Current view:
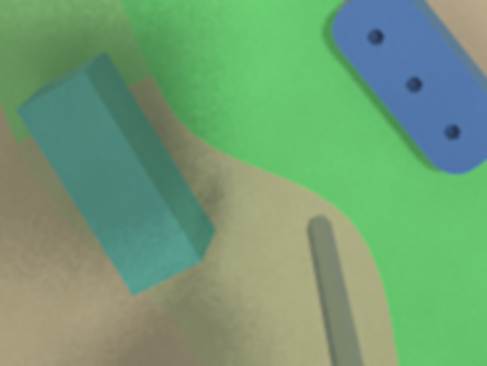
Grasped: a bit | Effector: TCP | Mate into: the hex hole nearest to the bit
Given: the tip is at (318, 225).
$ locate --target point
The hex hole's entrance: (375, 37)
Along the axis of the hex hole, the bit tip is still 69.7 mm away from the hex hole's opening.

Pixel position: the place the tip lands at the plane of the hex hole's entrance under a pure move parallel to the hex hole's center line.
(375, 37)
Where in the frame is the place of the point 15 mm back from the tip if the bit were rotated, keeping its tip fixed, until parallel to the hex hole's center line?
(297, 294)
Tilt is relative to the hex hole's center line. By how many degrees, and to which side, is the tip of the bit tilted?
14° to the left
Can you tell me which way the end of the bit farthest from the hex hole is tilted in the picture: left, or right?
Right
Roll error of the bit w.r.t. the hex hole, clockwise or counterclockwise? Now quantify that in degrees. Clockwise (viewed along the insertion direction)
Unclear from this view: somewhere between 19° clockwise and 13° counterclockwise. A closer look or another angle would help.
